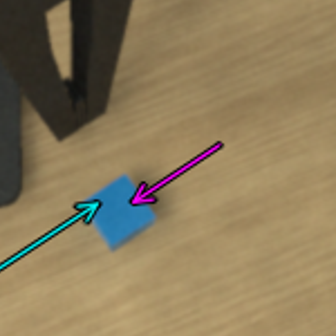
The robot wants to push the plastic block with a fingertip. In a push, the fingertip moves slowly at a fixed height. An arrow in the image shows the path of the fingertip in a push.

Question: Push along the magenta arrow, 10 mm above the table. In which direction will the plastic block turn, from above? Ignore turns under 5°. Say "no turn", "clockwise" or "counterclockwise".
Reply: no turn
